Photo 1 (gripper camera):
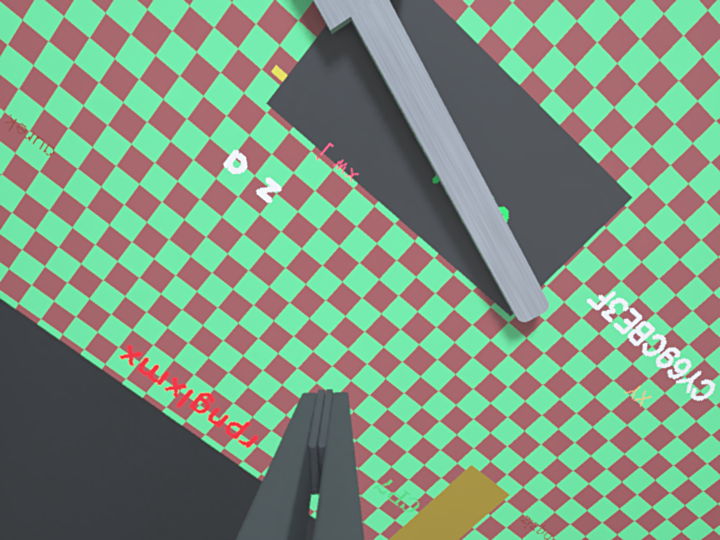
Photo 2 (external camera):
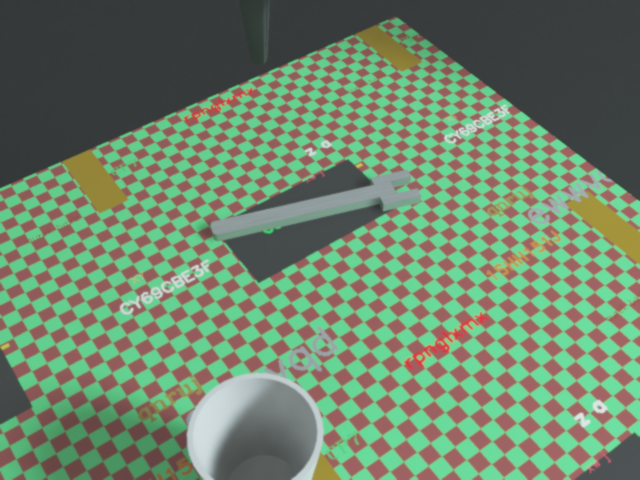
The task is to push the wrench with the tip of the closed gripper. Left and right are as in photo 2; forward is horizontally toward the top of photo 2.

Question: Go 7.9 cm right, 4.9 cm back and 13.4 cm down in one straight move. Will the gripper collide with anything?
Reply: Yes
